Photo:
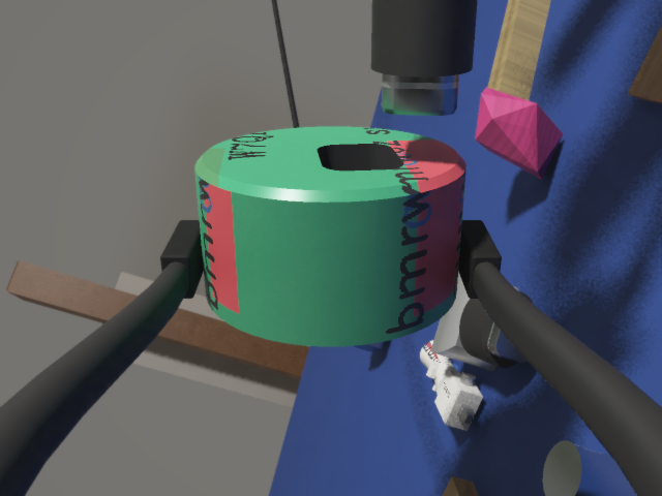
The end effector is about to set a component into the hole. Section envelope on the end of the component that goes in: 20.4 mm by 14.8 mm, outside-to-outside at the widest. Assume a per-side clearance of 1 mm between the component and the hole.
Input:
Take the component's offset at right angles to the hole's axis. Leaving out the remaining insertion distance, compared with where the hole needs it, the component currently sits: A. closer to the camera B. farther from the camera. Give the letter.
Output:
B

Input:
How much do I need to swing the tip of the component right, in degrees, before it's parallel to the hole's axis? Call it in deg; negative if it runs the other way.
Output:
0

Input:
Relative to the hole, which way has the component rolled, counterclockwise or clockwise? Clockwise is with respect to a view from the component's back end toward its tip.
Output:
clockwise

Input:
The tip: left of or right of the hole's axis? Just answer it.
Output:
right

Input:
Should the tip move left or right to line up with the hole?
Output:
left
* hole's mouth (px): (358, 156)
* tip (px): (419, 106)
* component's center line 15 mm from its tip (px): (423, 30)
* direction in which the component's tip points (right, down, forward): [0.01, 0.92, 0.38]
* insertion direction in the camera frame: [0.01, 0.92, 0.38]

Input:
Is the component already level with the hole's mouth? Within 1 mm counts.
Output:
no
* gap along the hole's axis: 10.4 mm
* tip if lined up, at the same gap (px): (359, 106)
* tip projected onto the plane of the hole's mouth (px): (417, 155)
